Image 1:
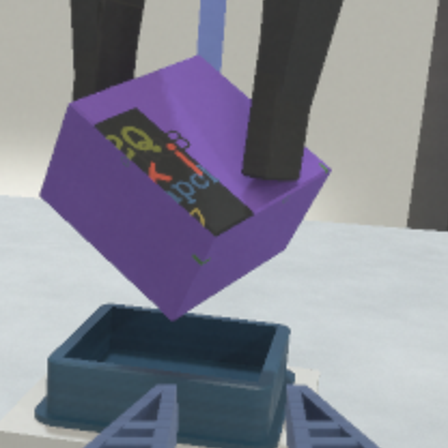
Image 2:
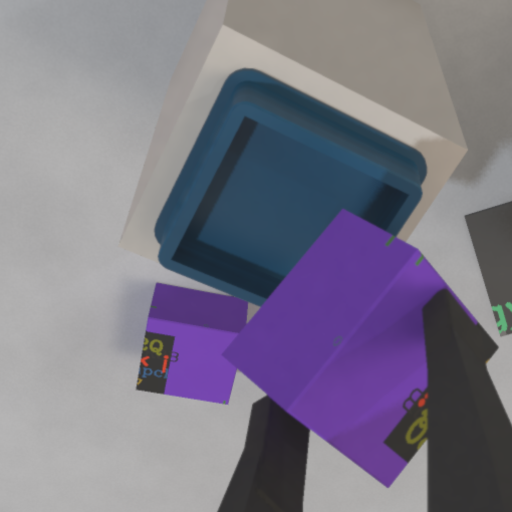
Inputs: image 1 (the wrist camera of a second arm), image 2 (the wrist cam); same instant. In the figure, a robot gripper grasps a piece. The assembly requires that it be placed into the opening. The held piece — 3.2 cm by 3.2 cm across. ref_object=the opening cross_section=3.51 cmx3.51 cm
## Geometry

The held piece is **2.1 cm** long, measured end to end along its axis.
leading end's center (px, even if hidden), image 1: (166, 225)
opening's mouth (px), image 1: (178, 340)
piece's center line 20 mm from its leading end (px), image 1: (205, 140)
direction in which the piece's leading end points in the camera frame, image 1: [-0.36, 0.60, 0.71]
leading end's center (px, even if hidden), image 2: (331, 326)
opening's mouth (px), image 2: (288, 227)
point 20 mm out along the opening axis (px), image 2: (286, 284)
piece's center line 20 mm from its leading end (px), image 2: (400, 375)
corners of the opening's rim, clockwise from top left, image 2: (244, 115), (409, 194), (325, 323), (170, 259)
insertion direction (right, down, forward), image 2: [-0.06, -0.58, 0.81]
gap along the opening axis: 24.2 mm
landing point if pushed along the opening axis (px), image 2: (328, 254)
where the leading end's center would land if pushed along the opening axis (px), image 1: (157, 355)
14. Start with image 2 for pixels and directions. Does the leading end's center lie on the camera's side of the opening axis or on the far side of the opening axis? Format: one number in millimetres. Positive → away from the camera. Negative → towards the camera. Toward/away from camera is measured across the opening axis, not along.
6.3
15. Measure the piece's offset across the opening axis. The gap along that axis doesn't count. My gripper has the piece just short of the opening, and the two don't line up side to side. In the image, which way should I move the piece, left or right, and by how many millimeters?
Left, 7.9 mm
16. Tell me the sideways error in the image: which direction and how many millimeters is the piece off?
Right, 7.9 mm
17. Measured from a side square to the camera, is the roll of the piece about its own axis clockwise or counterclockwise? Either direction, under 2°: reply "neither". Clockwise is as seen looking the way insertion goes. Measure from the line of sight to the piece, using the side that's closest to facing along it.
clockwise
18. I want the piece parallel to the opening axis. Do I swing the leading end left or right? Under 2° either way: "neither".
right
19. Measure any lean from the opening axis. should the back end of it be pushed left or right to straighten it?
left
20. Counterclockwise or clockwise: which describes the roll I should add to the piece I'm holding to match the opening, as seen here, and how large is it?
Counterclockwise, 24.9°.
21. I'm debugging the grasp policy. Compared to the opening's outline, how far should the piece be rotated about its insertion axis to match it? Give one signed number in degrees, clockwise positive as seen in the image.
-24.9°
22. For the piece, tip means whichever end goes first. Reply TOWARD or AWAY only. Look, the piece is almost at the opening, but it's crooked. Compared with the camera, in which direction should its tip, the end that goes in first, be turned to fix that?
TOWARD
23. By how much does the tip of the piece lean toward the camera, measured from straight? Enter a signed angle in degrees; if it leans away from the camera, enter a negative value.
-7.9°
